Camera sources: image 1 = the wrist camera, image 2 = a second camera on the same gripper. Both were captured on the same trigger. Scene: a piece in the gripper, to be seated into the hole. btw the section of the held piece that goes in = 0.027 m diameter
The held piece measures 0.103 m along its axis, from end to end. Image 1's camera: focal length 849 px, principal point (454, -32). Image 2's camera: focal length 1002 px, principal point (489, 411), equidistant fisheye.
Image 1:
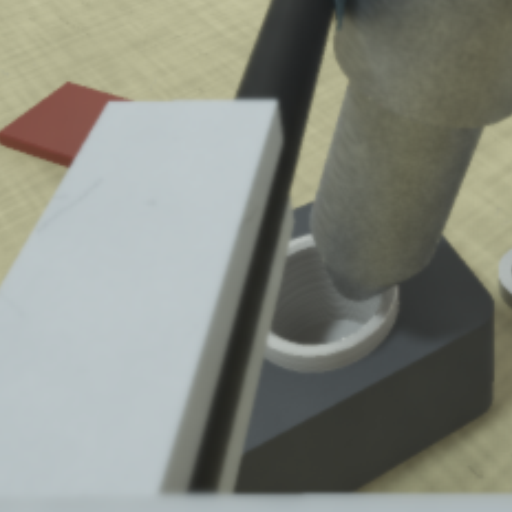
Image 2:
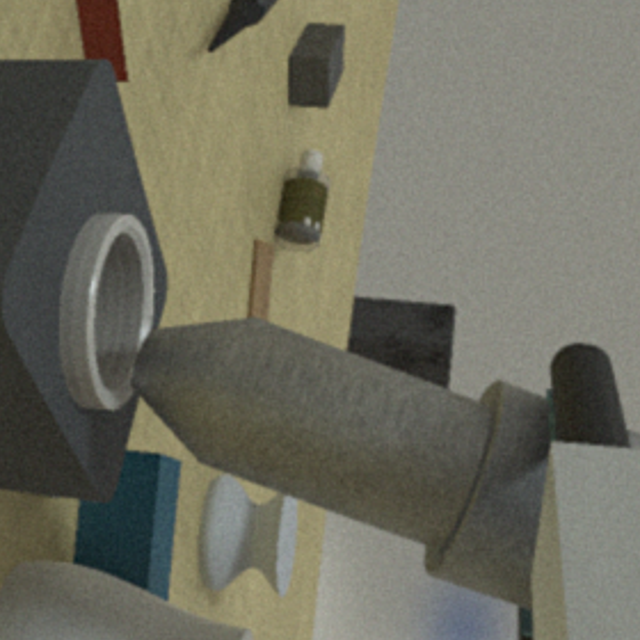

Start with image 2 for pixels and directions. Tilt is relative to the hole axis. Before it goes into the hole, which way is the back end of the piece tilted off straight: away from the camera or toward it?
The back end is tilted 7.2° away from the camera.
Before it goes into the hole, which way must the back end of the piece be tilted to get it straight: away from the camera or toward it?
The back end must be tilted 7.2° toward the camera.
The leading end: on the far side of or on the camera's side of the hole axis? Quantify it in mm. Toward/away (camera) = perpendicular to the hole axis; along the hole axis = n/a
Far side, 2.8 mm
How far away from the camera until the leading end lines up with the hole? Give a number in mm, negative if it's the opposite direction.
-2.8
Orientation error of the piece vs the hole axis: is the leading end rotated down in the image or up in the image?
Up
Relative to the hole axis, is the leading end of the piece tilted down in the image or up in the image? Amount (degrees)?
Up, 15.7°
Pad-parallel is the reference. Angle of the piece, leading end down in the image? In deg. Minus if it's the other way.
-17.2
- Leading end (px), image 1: (356, 280)
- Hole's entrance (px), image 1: (321, 287)
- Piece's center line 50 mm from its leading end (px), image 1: (417, 102)
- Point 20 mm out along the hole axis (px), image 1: (312, 220)
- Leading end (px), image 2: (142, 357)
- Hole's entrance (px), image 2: (124, 312)
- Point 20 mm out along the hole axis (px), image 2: (236, 321)
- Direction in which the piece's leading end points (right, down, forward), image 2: [-0.92, -0.35, -0.17]
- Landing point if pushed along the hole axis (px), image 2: (126, 356)
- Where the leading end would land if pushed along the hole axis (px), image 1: (357, 290)
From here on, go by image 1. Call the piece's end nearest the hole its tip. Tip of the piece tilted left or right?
Left
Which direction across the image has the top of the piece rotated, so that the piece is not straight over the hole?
Right
